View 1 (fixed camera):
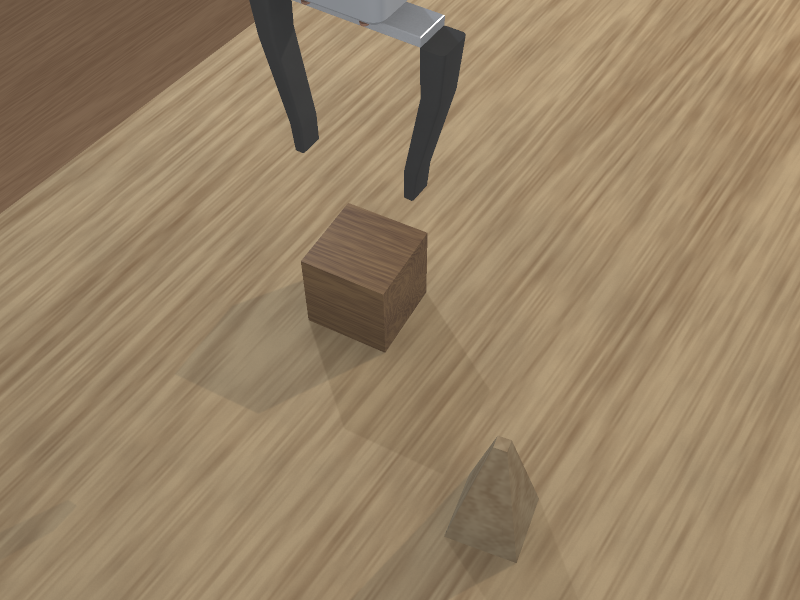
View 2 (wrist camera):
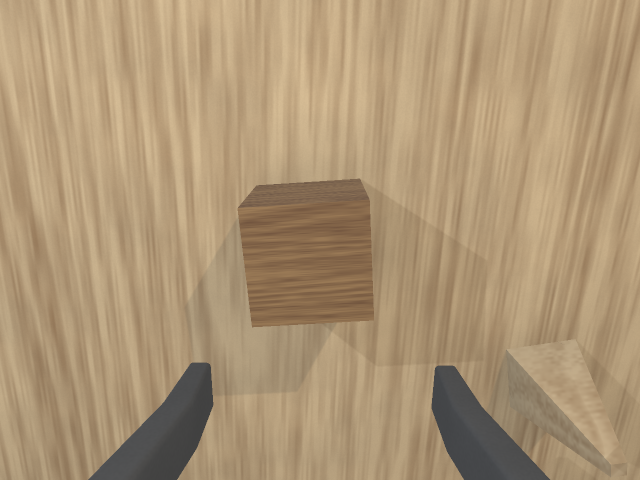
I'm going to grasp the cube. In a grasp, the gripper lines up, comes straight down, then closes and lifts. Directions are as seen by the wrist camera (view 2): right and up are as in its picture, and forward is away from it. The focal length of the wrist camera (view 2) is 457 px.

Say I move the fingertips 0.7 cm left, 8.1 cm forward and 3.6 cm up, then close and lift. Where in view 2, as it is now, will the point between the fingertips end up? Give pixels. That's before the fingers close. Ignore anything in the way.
[307, 260]

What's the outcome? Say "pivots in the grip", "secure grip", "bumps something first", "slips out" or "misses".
secure grip

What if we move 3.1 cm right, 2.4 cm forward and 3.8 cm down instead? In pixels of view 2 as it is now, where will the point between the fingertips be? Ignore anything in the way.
[408, 470]

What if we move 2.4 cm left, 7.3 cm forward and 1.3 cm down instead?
[270, 363]

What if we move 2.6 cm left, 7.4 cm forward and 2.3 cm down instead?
[266, 386]

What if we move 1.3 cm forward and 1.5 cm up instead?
[322, 329]

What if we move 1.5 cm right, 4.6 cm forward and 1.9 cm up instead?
[359, 304]

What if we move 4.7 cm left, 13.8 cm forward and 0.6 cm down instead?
[244, 324]

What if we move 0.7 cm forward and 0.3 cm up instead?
[322, 370]

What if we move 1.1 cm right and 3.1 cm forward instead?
[351, 359]
